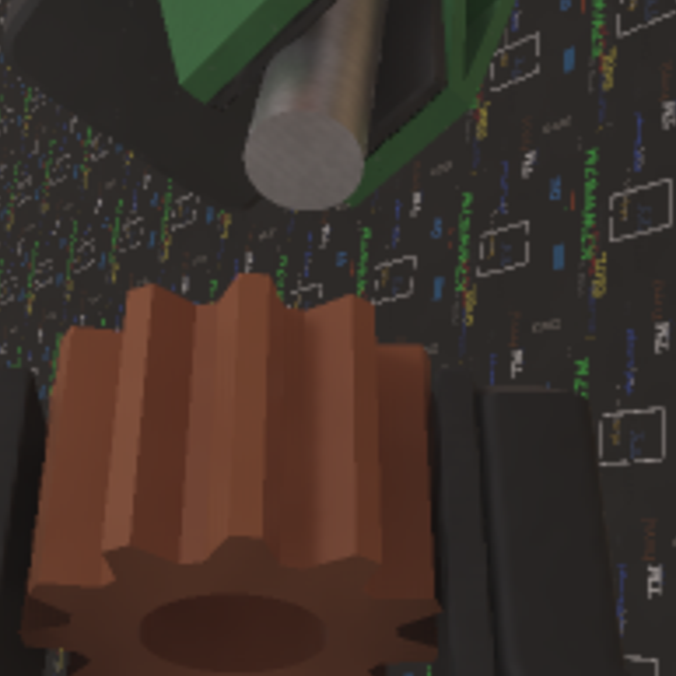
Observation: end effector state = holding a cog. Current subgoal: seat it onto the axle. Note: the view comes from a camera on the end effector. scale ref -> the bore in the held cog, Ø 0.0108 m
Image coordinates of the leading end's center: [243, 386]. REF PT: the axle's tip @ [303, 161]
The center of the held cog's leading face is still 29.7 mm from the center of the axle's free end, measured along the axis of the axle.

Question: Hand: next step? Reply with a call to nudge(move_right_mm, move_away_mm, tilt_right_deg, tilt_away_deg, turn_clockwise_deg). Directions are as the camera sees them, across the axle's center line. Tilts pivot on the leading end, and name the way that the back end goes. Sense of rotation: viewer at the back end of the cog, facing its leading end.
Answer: nudge(0.9, 2.3, -8, -14, 0)
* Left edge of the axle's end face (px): [244, 149]
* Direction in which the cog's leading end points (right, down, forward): [0.00, -0.77, 0.64]
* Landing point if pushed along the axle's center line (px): [297, 136]
